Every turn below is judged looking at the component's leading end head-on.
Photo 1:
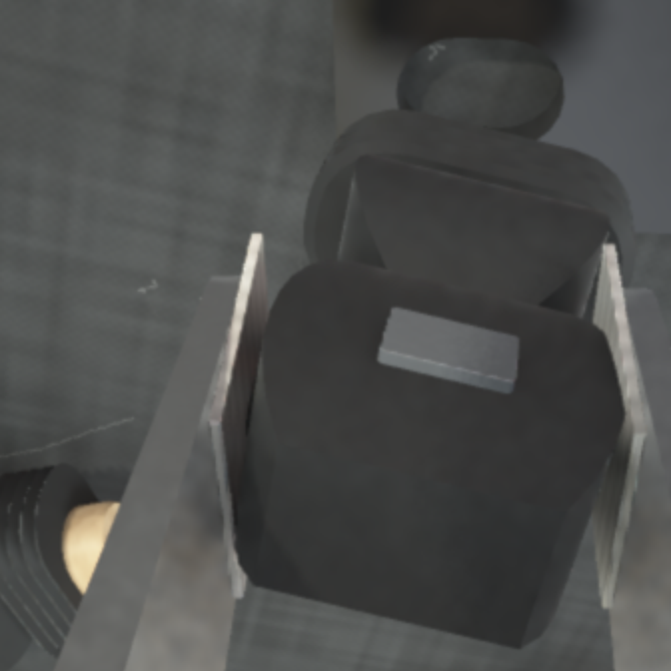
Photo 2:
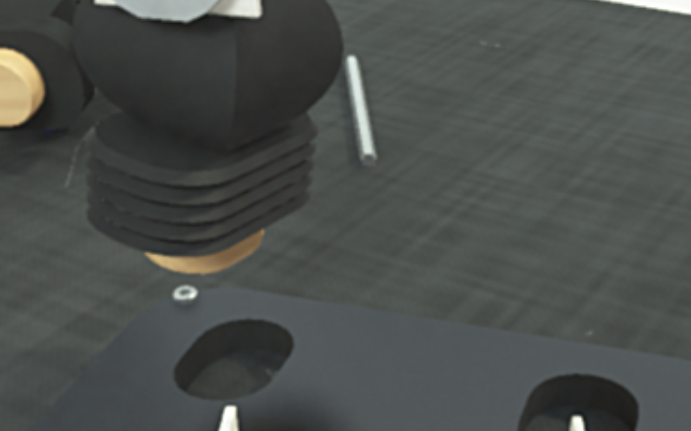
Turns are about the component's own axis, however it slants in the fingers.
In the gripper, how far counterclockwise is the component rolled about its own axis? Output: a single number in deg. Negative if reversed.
10

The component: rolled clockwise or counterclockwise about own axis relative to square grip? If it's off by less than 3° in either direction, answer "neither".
Counterclockwise
